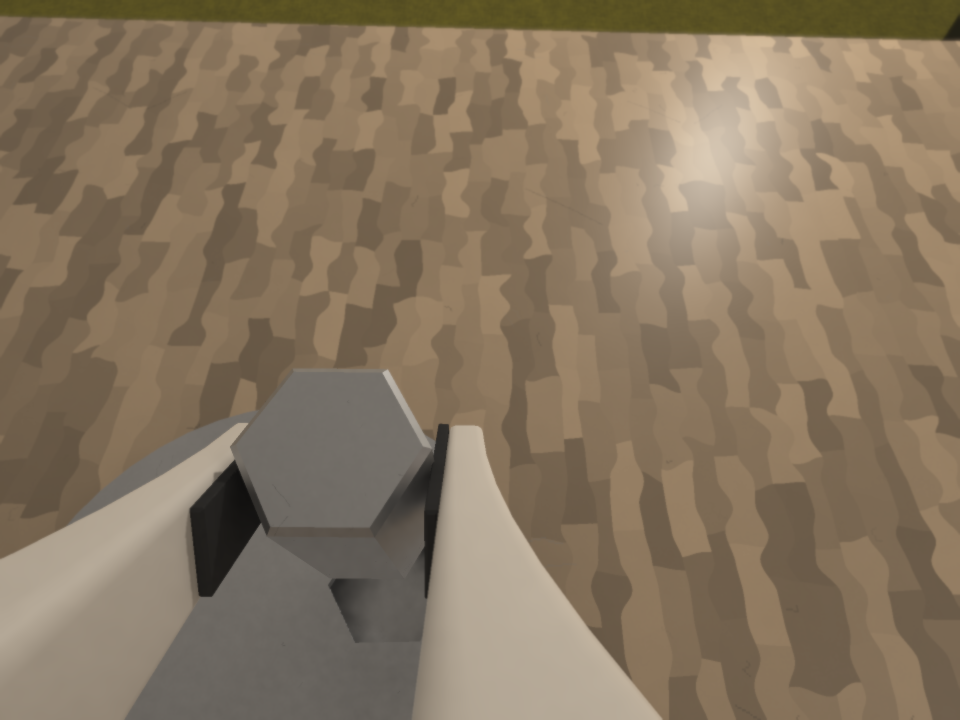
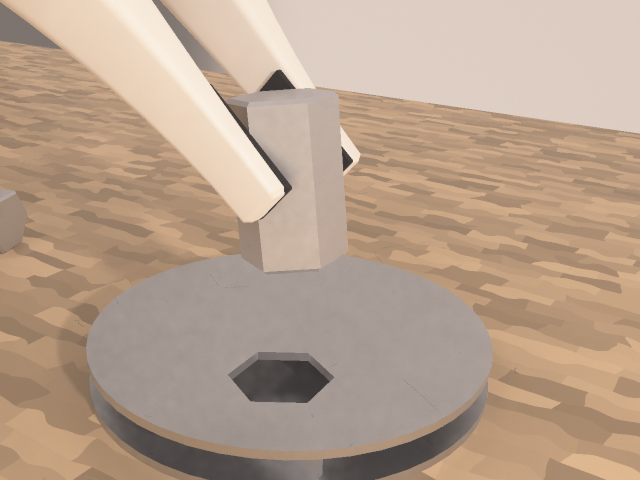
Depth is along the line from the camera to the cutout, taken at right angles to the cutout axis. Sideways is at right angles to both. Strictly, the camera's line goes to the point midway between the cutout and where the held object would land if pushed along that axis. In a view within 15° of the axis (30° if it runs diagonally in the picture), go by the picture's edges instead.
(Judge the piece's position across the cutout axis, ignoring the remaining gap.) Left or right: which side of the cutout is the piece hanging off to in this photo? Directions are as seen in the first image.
right
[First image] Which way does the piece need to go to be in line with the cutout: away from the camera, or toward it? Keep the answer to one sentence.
It needs to go toward the camera.
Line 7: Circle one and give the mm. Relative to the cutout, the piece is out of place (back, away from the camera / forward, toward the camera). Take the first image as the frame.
Back, away from the camera, 4.0 mm
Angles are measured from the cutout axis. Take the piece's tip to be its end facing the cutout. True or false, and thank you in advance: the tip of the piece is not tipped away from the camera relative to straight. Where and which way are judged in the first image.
False
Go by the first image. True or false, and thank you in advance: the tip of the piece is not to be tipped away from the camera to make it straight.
True
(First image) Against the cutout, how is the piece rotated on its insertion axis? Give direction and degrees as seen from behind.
Clockwise 2°
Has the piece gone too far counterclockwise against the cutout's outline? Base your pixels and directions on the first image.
No
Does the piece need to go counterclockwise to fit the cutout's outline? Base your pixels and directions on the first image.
Yes
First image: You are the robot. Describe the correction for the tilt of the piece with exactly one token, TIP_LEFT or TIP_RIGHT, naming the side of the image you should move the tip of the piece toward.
TIP_LEFT
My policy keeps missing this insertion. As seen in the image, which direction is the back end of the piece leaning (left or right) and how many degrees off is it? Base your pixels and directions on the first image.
Left, 3 degrees
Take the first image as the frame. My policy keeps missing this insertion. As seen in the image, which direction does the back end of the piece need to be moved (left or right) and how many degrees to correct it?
Right, 3 degrees
